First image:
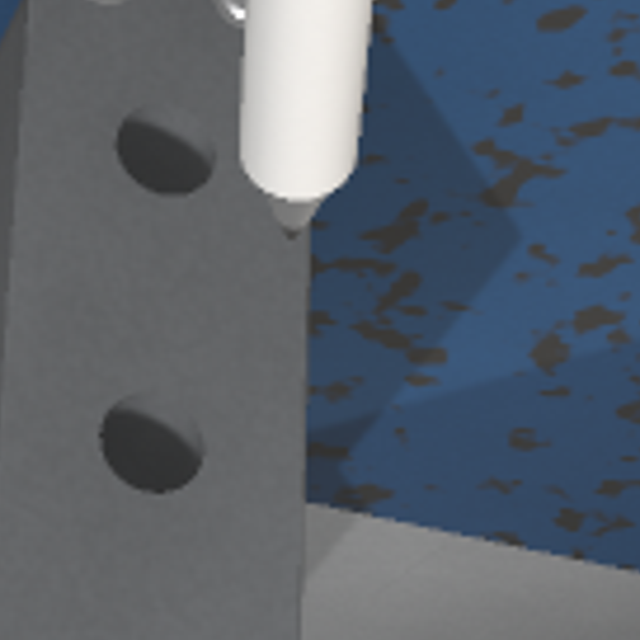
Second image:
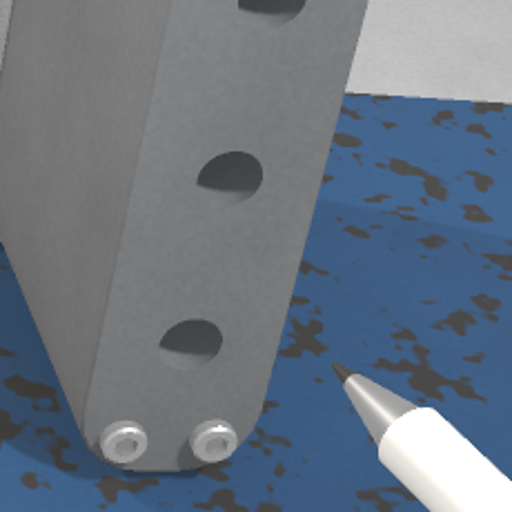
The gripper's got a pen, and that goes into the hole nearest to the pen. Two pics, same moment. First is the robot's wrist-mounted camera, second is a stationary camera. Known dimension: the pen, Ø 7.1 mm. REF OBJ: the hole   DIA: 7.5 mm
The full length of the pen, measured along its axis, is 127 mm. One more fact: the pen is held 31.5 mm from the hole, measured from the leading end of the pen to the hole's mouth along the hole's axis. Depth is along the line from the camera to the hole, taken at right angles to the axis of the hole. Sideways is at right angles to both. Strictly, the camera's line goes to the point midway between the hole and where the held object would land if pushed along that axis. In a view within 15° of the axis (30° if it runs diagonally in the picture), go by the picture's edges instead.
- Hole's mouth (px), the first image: (152, 442)
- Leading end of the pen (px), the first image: (291, 235)
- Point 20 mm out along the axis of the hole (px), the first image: (236, 320)
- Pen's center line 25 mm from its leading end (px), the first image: (306, 33)
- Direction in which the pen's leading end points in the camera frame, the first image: [-0.01, 0.51, 0.86]
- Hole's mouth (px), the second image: (229, 179)
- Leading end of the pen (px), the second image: (334, 364)
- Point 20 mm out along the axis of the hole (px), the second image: (294, 289)
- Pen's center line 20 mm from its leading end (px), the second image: (470, 496)
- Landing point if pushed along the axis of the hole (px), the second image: (228, 183)
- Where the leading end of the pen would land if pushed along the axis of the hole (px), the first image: (153, 435)

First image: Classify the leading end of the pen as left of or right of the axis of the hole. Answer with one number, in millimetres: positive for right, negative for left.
0

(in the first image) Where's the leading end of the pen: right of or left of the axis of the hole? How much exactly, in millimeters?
0 mm

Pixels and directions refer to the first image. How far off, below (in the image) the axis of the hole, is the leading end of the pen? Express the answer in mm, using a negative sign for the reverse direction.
-1

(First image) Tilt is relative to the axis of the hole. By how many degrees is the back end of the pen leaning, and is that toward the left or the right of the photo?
16°, toward the left.

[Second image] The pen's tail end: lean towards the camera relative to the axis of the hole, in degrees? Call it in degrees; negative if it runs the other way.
-9

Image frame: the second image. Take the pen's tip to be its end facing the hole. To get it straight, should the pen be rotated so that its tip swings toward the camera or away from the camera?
Away from the camera
